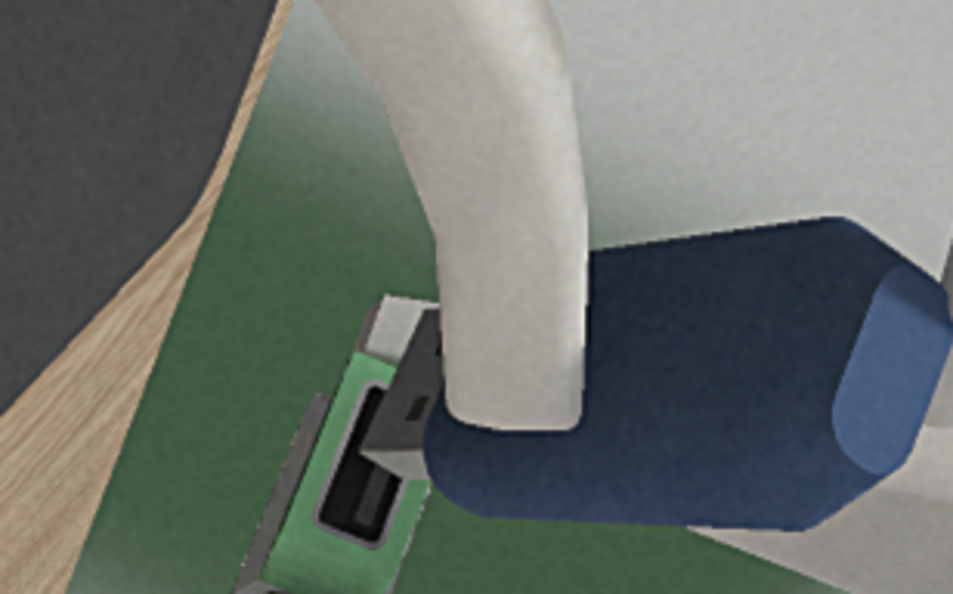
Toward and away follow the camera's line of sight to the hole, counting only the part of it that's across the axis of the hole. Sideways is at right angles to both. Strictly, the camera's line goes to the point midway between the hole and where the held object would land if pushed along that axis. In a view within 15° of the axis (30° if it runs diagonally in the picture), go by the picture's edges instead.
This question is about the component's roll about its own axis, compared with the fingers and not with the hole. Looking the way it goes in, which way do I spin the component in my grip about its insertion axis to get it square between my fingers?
Counterclockwise
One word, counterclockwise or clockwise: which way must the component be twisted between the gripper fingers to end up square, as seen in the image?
counterclockwise
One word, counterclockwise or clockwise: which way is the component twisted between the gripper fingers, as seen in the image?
clockwise
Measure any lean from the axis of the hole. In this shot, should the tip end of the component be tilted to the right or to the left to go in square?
It should be tilted to the right.
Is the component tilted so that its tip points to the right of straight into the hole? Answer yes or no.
no
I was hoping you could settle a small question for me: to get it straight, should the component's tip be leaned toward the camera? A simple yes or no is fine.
Yes
